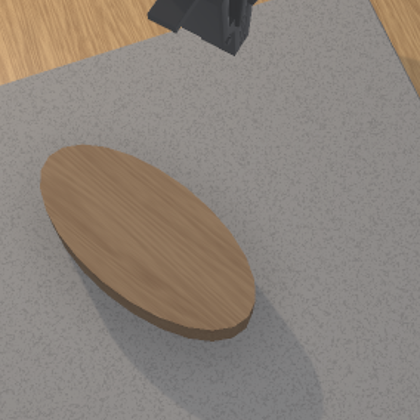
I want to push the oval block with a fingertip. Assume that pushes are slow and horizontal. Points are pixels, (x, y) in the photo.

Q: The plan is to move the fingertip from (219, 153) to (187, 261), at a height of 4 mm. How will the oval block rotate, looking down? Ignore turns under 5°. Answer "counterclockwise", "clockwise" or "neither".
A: clockwise
